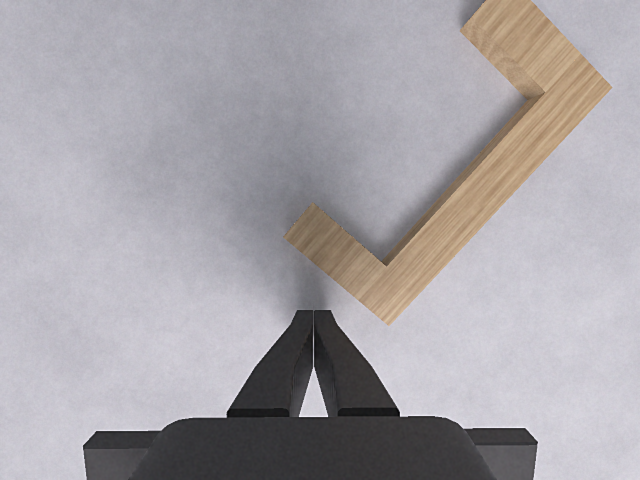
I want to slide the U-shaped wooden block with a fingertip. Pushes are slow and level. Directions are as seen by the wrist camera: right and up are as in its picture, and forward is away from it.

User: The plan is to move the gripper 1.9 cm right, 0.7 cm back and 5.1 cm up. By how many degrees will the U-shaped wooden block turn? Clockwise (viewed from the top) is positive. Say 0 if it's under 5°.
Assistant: 10
